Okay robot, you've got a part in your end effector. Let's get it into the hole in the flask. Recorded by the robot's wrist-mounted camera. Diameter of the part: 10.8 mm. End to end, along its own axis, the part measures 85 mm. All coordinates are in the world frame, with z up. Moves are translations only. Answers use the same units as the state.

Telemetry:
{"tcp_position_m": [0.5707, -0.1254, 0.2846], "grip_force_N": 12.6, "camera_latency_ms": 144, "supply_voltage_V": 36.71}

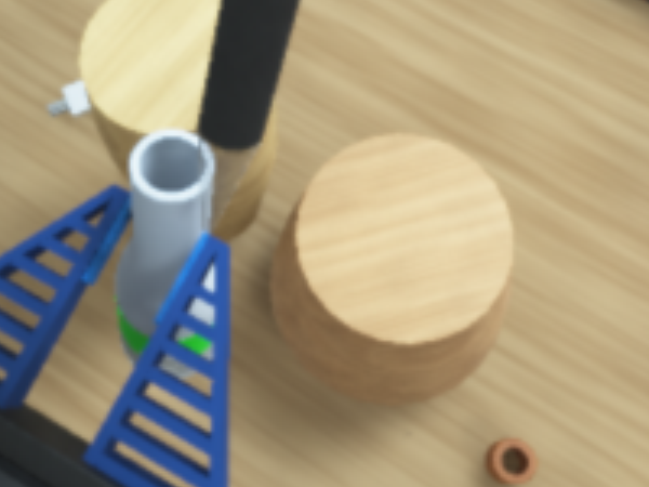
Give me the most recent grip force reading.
12.6 N
